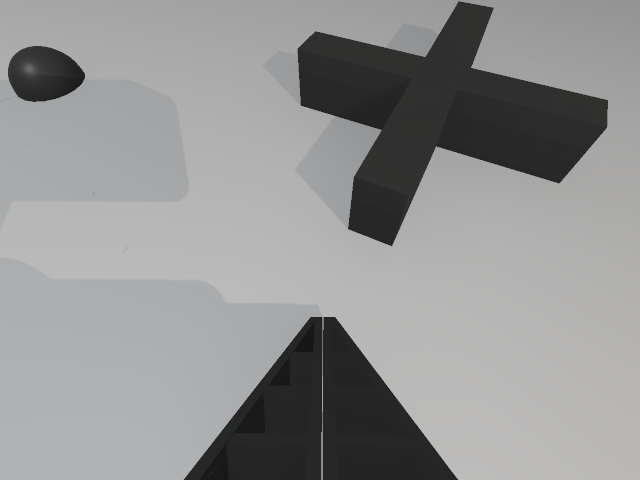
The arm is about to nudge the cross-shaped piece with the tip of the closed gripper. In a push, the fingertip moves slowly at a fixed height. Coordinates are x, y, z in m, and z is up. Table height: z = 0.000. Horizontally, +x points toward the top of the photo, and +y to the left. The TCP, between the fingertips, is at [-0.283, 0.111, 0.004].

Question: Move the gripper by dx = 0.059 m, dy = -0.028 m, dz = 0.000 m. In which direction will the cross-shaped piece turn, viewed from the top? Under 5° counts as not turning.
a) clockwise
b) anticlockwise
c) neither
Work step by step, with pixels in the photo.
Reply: The push goes from [322, 330] to [388, 192].
In the photo, it goes mostly up.
The center of mass is at [430, 103]. Projected to the push's height, it's at [425, 122].
The push's line passes through the center of mass.
Pushing up, through the center of mass, slides it with almost no turn.
Answer: c
